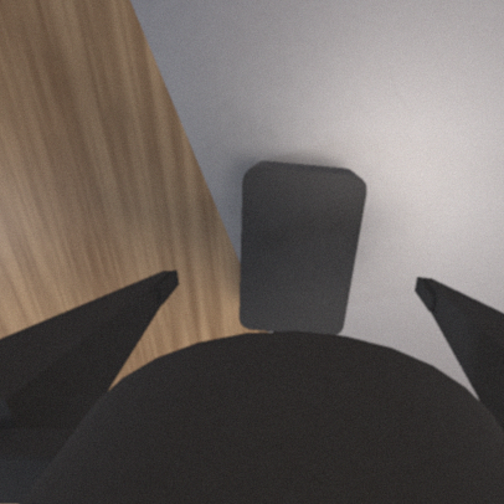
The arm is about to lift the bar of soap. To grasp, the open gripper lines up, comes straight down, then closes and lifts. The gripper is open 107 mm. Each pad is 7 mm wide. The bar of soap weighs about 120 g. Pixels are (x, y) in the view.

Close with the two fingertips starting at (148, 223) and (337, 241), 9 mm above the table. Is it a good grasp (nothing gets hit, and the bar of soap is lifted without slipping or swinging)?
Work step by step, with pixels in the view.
Way in: a finger hits the bar of soap at (341, 259).
Answer: No.
